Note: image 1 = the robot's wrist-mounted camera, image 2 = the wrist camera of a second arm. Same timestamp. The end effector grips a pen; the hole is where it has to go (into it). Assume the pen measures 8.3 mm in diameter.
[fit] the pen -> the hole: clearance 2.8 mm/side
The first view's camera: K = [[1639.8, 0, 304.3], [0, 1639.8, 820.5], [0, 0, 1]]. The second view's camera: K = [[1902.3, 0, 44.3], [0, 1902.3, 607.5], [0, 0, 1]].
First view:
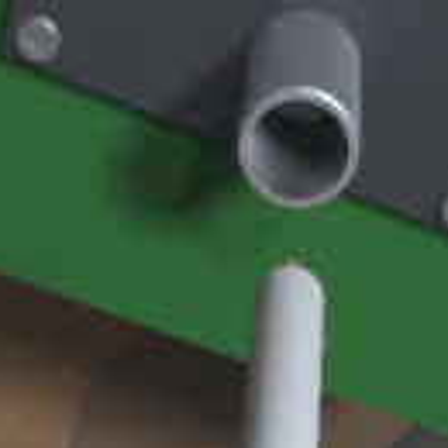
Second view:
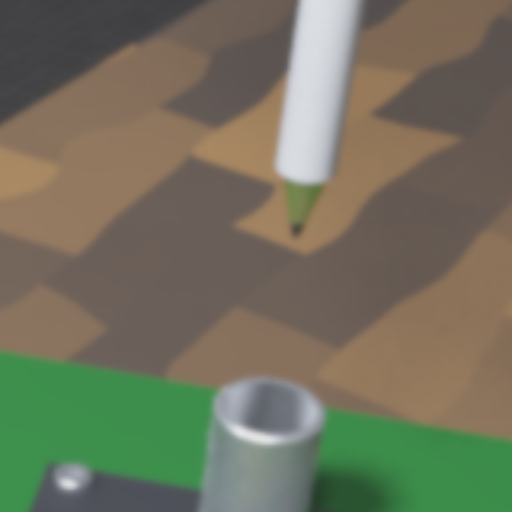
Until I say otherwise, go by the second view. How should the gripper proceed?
It's lined up and straight, so slide it straight in.
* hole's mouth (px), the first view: (298, 150)
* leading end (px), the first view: (291, 256)
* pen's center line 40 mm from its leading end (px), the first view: (279, 432)
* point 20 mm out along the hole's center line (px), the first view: (293, 218)
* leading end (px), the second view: (295, 237)
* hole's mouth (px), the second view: (270, 407)
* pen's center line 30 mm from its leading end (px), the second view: (328, 33)
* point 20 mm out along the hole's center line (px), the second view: (288, 291)
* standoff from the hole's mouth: 28 mm
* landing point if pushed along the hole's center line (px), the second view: (268, 404)
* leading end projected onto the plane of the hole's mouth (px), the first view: (298, 157)
